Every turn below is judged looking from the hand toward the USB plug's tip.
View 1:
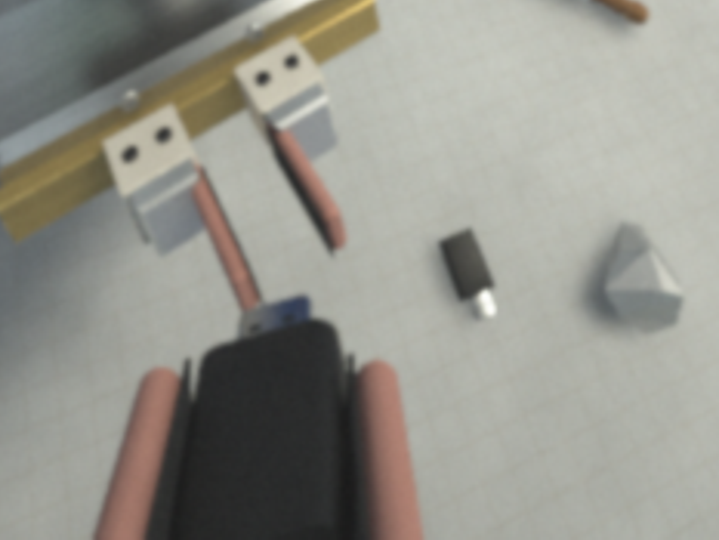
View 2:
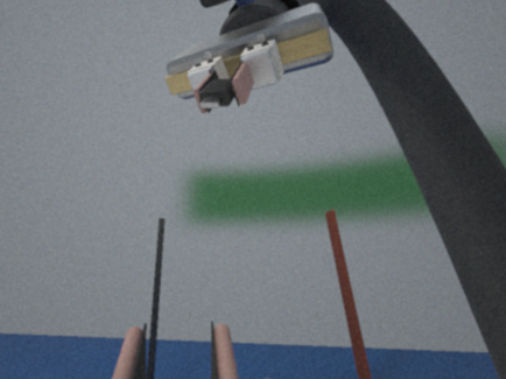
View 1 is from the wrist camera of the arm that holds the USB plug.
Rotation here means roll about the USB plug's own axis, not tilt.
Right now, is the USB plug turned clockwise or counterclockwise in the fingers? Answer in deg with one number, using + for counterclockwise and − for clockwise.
14.2

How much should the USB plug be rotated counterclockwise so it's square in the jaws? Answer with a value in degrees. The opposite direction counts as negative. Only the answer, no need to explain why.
-14.2
